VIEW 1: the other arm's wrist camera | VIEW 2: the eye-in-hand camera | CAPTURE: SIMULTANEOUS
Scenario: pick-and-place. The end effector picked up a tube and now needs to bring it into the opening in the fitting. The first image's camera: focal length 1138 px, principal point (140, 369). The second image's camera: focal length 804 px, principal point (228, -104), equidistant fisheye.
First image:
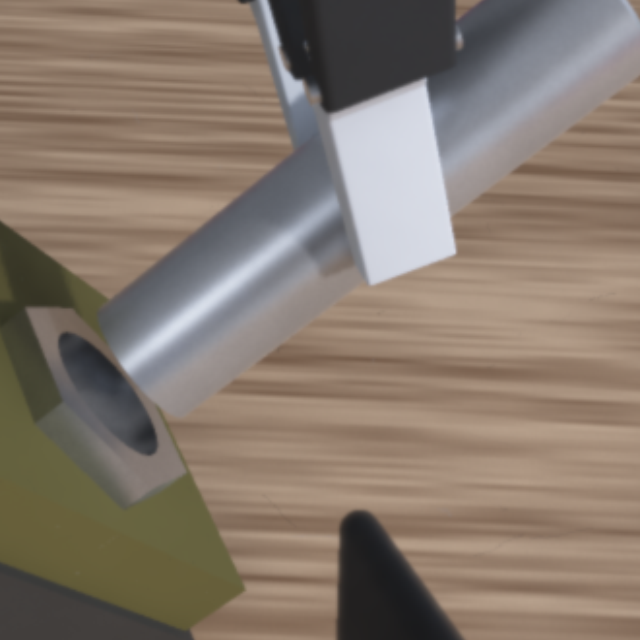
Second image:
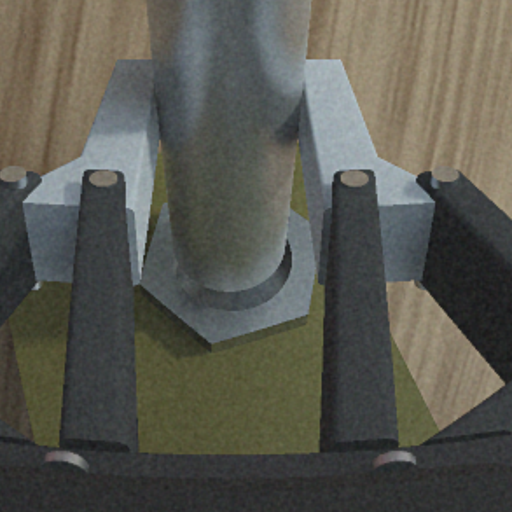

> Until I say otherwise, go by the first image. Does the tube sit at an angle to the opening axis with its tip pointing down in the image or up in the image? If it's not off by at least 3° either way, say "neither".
neither

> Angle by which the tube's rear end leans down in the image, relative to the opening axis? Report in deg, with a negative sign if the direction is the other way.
0

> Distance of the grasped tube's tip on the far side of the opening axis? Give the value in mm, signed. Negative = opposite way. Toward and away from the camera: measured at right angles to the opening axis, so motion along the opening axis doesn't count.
0.5

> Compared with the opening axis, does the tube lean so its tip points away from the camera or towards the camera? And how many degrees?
0°
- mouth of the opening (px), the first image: (109, 392)
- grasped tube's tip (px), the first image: (143, 361)
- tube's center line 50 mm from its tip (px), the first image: (329, 216)
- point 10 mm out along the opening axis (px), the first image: (144, 365)
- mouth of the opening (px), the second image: (232, 257)
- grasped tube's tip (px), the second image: (229, 242)
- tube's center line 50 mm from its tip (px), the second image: (228, 135)
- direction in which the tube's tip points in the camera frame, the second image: [0.00, 0.80, 0.60]
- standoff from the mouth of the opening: 10.3 mm
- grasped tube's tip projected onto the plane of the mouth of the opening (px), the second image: (229, 259)
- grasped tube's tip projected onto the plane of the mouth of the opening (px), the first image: (107, 389)
